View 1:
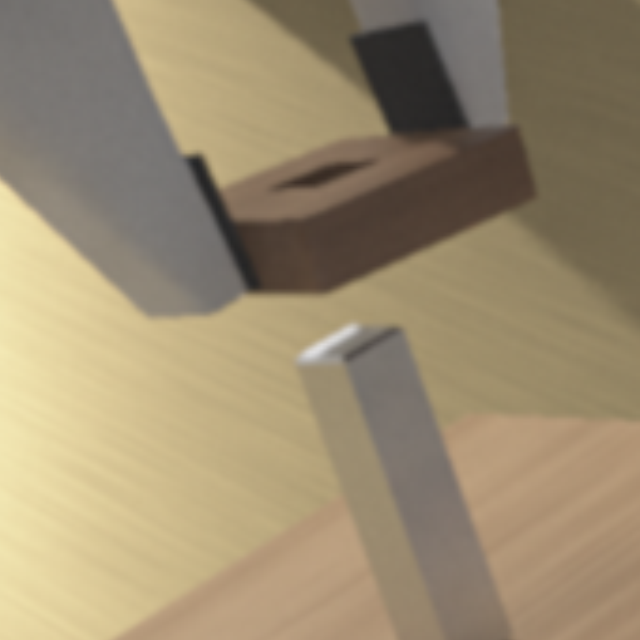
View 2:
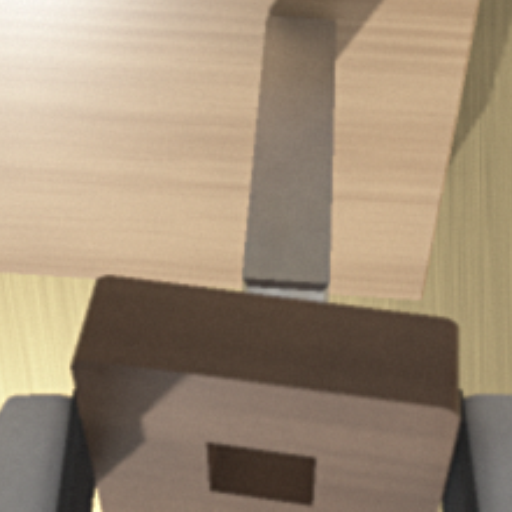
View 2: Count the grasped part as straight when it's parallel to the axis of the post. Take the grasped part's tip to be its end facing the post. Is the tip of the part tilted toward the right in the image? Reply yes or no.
yes
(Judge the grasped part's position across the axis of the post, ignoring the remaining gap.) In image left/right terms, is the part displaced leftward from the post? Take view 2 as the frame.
Yes
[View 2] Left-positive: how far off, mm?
0.7 mm
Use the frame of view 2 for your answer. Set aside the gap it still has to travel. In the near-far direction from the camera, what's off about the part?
It's too near the camera.
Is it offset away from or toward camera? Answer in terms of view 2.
Toward
